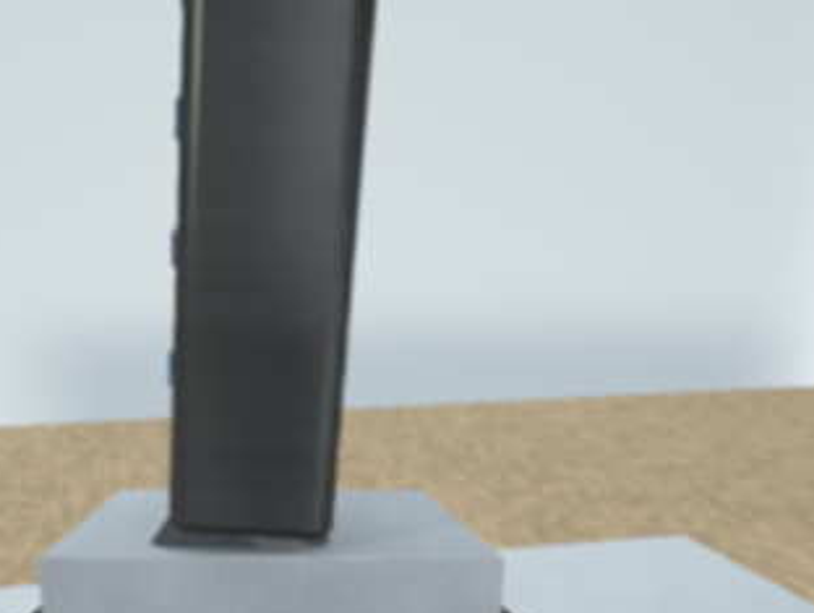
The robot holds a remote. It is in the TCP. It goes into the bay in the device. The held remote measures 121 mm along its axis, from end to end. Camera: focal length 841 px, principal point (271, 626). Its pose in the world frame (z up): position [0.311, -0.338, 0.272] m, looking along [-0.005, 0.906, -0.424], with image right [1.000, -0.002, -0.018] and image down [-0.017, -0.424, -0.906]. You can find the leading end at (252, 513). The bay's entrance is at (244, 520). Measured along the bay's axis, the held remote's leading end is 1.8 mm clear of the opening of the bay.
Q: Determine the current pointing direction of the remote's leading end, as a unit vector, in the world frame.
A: [-0.08, -0.14, -0.99]
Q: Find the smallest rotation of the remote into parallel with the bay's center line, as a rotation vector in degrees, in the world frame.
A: [0, -4, 0]
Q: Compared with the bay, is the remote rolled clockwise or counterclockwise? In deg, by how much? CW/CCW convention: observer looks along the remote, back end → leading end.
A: 0.0°
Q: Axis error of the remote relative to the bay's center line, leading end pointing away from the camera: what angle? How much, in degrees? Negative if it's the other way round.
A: -0.1
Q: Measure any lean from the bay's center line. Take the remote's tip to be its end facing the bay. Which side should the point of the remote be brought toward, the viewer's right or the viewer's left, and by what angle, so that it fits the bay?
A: The viewer's right, 3.6°
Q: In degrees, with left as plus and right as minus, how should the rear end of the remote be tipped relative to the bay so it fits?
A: +3.6°
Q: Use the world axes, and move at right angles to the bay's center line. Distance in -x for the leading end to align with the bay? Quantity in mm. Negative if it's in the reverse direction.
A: 1.2
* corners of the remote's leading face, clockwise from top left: (200, 492), (309, 499), (322, 541), (176, 532)
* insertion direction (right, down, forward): [0.00, 0.96, 0.29]
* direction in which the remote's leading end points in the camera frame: [-0.06, 0.95, 0.29]
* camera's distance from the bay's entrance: 11.3 cm
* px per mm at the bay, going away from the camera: 1.3
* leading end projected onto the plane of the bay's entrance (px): (252, 527)
